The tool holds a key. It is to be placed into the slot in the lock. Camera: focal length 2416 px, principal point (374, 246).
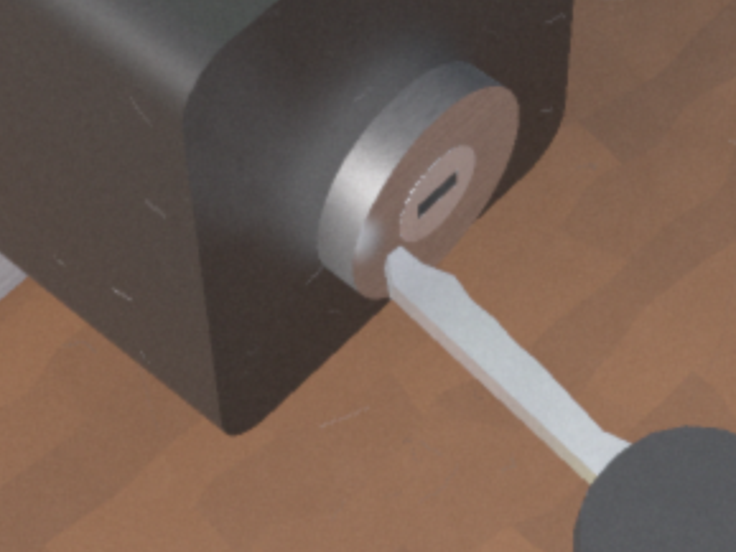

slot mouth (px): (437, 194)
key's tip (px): (392, 257)
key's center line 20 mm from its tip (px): (528, 383)
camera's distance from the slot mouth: 25.8 cm
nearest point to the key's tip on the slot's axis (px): (447, 201)
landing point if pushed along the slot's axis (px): (382, 249)

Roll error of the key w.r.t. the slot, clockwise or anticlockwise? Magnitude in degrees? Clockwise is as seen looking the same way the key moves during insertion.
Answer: 6.8 deg clockwise

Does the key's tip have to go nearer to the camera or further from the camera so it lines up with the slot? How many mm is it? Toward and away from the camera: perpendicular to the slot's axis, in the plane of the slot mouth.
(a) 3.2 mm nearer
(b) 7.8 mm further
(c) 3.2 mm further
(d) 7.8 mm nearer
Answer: c

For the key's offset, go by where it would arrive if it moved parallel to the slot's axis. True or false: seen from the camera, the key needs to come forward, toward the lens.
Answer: False

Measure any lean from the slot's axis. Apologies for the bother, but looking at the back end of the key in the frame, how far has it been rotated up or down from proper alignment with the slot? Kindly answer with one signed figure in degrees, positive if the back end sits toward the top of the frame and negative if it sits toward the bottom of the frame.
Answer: -6.4°

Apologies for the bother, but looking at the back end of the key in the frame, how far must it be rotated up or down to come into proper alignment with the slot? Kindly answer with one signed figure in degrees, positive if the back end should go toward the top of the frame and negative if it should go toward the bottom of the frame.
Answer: +6.4°

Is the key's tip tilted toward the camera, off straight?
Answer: Yes.
